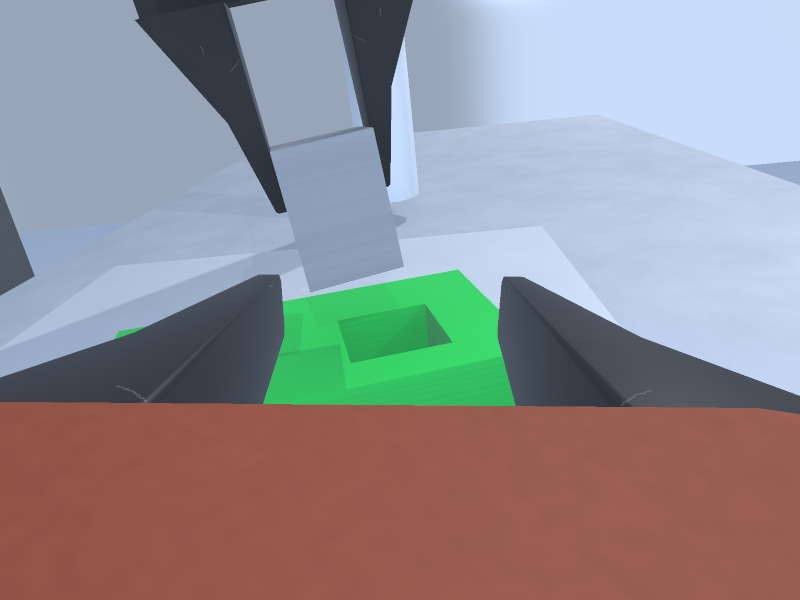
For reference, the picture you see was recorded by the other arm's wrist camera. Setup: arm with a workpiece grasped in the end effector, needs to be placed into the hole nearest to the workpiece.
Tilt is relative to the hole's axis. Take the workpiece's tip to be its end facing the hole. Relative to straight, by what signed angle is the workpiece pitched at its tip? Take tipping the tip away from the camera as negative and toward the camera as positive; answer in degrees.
+3°
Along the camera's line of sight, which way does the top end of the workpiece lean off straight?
Away from the camera
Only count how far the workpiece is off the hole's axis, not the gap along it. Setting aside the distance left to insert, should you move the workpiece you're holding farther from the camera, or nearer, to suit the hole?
Nearer
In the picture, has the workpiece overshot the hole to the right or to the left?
It has overshot to the left.
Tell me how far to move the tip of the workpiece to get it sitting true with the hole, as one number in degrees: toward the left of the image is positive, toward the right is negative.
6°
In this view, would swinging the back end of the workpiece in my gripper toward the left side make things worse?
Yes
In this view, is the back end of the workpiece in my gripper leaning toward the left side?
Yes
